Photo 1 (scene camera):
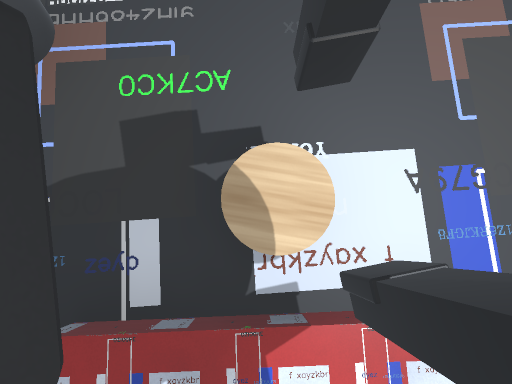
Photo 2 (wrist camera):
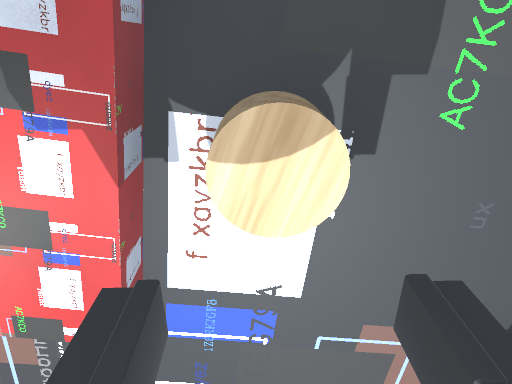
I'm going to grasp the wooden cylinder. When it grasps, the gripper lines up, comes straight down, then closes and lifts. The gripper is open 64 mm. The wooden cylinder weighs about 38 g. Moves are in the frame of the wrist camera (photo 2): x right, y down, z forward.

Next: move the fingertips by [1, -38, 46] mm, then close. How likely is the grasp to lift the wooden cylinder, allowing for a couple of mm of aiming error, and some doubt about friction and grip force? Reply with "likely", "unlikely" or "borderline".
likely

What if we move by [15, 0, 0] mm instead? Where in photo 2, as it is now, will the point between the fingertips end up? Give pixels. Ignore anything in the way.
[335, 305]

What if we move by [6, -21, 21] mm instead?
[295, 220]

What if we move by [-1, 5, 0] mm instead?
[277, 322]

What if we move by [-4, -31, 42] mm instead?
[263, 191]
